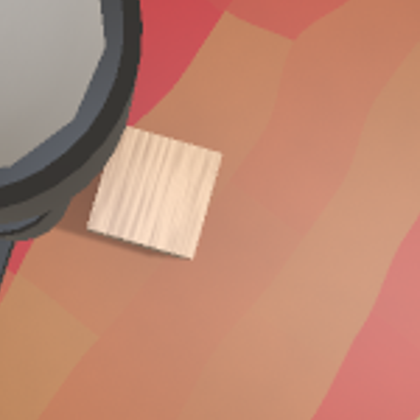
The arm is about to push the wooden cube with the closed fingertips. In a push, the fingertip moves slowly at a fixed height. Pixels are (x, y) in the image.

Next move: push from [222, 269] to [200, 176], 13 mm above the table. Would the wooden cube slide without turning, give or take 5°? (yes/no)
no
